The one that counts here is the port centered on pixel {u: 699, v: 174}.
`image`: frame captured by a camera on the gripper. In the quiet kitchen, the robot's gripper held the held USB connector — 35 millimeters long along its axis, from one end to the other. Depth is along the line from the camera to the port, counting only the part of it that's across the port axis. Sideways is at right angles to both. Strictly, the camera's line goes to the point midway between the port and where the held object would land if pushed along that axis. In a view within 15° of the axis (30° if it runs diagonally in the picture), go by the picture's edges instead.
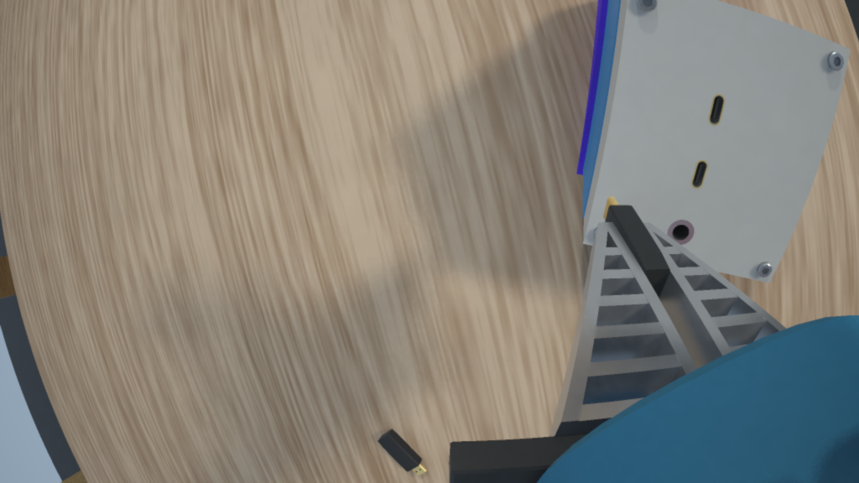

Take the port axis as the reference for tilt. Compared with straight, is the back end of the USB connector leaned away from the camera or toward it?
Away from the camera
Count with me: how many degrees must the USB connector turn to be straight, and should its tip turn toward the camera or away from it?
14 degrees, away from the camera.
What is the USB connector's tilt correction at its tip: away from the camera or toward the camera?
The tip needs 14° away from the camera.
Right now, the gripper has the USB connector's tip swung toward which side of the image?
Left
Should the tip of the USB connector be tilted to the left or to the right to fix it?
The tip should be tilted to the right.
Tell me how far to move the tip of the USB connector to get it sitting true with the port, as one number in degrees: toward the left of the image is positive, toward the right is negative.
-13°
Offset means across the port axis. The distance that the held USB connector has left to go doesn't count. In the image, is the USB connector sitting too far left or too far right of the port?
Left
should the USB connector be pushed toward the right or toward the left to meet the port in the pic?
toward the right
